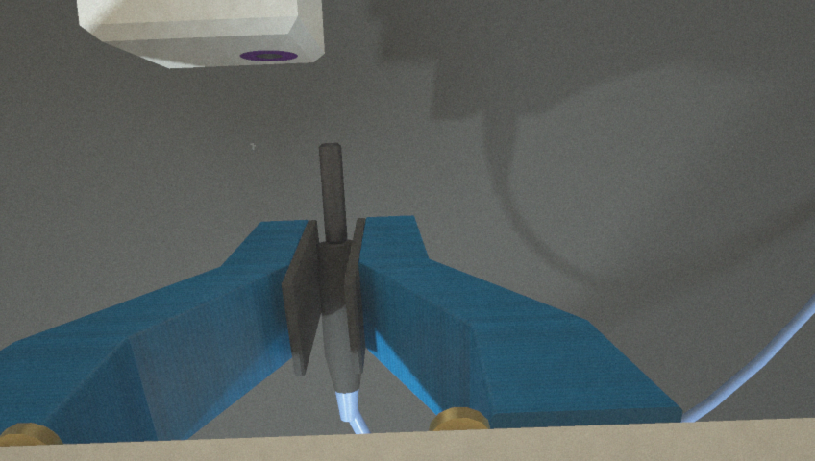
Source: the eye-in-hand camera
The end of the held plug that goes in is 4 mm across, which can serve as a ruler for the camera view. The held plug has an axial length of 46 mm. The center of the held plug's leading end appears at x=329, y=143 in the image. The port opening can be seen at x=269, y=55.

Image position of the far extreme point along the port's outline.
x=269, y=58

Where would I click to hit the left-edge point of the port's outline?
x=255, y=56

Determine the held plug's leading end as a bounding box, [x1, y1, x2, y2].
[321, 142, 337, 143]

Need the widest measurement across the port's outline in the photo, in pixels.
27 px

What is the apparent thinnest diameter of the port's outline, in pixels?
5 px

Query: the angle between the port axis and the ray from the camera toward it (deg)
79 degrees

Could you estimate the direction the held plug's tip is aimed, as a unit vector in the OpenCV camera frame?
[-0.05, -0.99, -0.15]

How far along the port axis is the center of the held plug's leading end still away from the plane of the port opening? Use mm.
15.0 mm

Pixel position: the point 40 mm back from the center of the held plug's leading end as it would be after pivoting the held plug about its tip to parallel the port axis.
x=342, y=359
